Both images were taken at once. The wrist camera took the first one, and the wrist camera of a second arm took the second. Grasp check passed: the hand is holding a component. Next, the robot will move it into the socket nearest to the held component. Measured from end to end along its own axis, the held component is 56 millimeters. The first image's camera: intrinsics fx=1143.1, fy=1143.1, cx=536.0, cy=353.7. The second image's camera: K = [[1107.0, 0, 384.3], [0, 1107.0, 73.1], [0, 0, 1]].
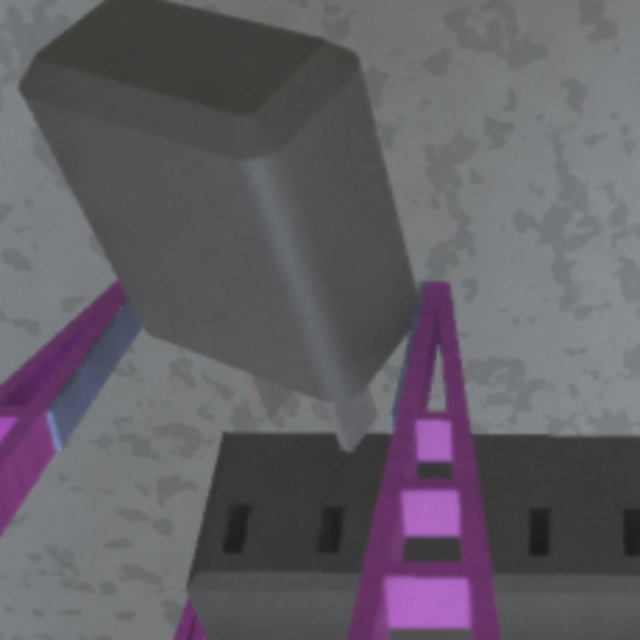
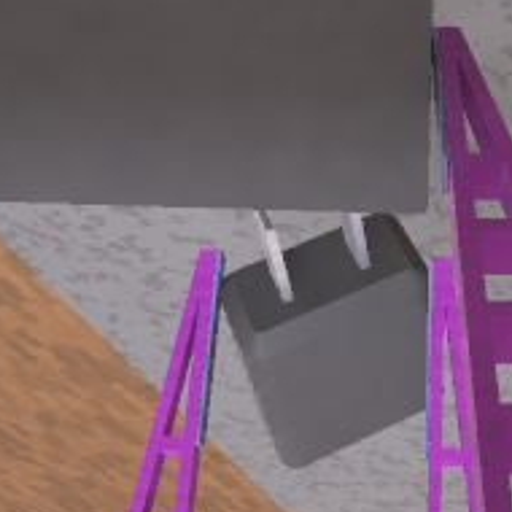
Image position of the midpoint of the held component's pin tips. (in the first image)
[320, 418]
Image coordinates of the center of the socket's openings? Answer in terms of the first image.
[283, 527]
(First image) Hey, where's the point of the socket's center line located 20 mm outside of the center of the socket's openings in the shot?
[255, 438]
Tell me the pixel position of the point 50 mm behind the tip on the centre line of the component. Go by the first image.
[197, 99]
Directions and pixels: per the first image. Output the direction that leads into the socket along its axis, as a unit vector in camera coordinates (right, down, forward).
[0.00, 0.65, 0.76]
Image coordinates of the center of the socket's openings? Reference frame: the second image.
[337, 169]
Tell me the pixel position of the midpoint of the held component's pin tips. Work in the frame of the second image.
[303, 200]
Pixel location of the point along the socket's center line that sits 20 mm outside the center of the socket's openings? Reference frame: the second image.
[343, 263]
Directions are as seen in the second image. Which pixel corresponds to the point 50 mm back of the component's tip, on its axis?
[347, 385]
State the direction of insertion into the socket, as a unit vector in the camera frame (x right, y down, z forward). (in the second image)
[-0.01, -0.73, -0.68]
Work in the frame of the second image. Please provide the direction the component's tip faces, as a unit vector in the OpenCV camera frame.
[-0.11, -0.73, -0.68]
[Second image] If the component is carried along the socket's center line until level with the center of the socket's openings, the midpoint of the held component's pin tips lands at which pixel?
[296, 128]
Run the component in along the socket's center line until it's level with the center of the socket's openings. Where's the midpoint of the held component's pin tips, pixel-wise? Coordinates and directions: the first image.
[335, 483]
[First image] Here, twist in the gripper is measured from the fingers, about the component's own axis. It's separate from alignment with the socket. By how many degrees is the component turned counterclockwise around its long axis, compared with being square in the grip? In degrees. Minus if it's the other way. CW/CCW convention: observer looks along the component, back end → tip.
-27
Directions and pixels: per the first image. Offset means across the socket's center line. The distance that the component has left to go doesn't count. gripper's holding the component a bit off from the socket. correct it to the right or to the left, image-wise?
to the left
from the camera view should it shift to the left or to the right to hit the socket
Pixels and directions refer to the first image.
to the left
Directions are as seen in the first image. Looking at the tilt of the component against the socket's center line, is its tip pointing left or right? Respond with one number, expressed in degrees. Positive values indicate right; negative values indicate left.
5
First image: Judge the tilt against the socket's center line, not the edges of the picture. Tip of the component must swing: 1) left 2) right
1
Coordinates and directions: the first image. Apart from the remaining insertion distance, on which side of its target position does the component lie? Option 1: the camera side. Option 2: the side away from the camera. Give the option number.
2
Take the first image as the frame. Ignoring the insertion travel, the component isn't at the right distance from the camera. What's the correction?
Bring it closer to the camera.
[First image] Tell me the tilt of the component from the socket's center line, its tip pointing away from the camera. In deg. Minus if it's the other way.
-2
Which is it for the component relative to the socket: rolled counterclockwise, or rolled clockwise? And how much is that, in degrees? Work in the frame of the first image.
clockwise, 27°
